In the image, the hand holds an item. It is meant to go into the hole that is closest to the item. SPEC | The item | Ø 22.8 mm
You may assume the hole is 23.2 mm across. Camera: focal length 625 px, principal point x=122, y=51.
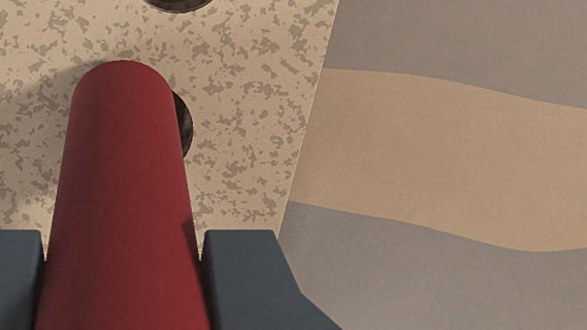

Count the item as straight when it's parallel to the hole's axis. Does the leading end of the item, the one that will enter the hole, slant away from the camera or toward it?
toward
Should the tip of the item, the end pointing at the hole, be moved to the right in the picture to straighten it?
Yes
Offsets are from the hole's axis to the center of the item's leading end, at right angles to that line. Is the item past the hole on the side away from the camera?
No
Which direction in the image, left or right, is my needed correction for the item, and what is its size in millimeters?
Right, 4.6 mm
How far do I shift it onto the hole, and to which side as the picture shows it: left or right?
4.6 mm to the right
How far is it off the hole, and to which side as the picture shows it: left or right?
4.6 mm to the left
